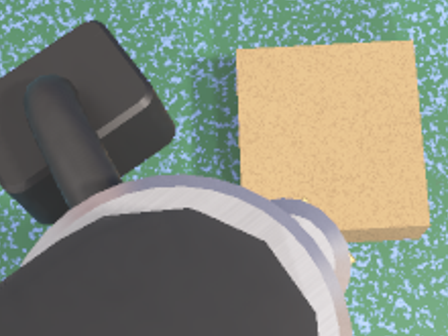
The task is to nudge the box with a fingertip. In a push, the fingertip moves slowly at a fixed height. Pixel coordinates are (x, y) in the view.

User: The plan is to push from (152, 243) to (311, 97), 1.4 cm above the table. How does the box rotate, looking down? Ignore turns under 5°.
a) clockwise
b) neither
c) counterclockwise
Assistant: a
